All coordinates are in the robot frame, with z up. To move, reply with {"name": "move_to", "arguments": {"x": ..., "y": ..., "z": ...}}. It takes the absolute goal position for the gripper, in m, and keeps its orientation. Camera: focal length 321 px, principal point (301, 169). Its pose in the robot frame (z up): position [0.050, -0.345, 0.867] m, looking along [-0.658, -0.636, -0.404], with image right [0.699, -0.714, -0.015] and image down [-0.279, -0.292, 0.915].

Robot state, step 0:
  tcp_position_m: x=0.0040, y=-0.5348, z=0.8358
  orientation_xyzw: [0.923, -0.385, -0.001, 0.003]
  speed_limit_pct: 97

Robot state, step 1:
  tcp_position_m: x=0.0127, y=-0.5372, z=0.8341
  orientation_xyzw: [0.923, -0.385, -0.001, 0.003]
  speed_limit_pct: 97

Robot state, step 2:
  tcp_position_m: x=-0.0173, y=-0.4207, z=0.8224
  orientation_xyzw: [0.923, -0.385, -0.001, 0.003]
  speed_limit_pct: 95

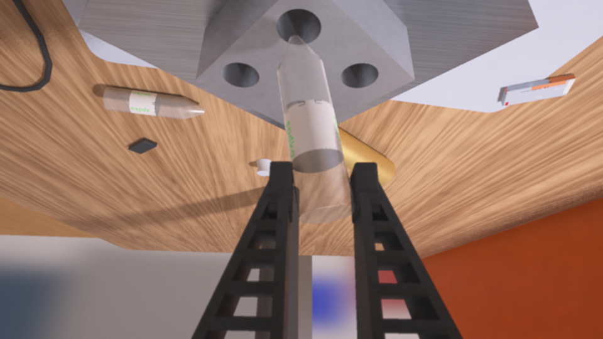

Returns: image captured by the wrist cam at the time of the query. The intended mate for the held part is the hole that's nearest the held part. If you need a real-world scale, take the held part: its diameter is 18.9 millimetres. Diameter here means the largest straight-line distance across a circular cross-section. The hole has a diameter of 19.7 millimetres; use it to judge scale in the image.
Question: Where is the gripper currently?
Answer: x=-0.0173, y=-0.4207, z=0.8224

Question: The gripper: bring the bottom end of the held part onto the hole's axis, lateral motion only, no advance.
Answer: {"name": "move_to", "arguments": {"x": -0.0162, "y": -0.4220, "z": 0.8224}}
